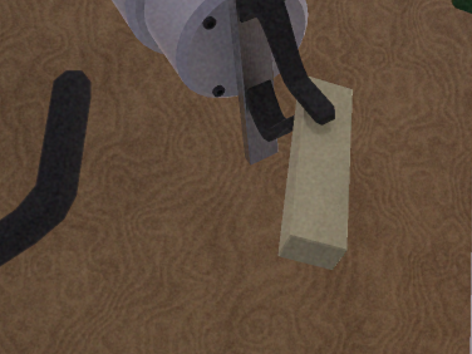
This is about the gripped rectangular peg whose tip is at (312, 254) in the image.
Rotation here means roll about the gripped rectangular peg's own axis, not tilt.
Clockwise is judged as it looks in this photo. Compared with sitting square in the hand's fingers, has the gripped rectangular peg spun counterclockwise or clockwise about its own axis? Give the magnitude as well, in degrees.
19.9° clockwise
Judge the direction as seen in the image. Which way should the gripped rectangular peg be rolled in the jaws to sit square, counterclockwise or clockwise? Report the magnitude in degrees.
19.9° counterclockwise
